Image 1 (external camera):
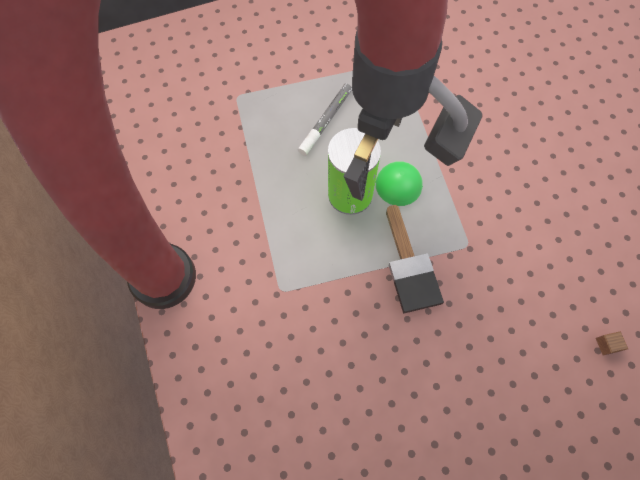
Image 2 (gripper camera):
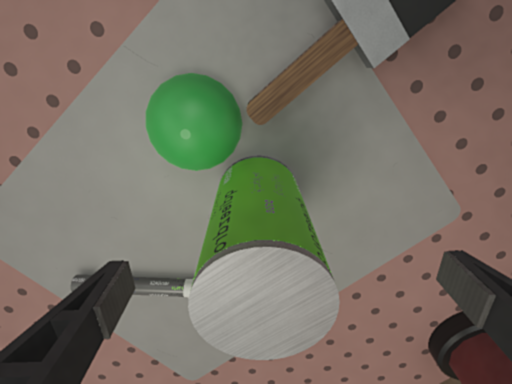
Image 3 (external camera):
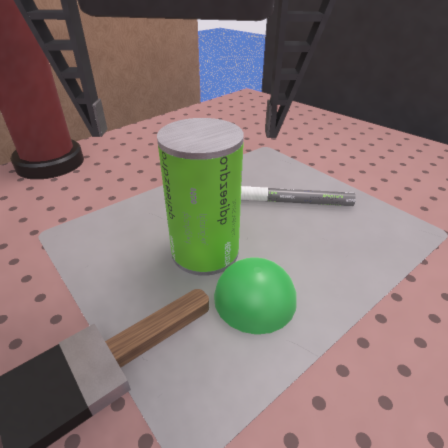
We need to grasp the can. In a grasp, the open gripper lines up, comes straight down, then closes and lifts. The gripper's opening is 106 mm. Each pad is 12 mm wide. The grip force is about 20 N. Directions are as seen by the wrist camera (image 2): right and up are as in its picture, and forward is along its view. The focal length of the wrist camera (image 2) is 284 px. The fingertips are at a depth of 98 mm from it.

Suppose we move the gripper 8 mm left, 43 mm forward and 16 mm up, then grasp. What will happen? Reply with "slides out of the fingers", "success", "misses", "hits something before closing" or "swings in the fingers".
slides out of the fingers

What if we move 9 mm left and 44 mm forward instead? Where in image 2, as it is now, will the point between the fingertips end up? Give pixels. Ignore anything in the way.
(258, 245)

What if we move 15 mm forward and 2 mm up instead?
(282, 255)

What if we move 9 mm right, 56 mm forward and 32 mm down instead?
(292, 300)

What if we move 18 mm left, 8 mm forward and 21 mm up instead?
(236, 207)
